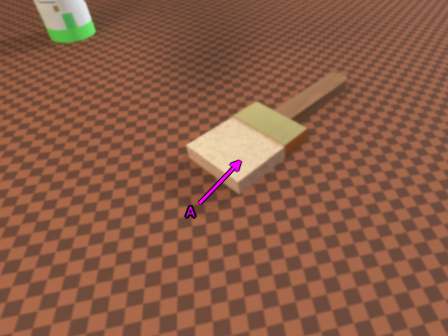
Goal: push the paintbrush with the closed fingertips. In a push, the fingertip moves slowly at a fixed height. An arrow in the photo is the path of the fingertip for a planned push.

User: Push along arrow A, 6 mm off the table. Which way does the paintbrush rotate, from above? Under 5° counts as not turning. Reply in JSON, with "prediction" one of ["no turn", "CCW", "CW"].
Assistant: {"prediction": "no turn"}
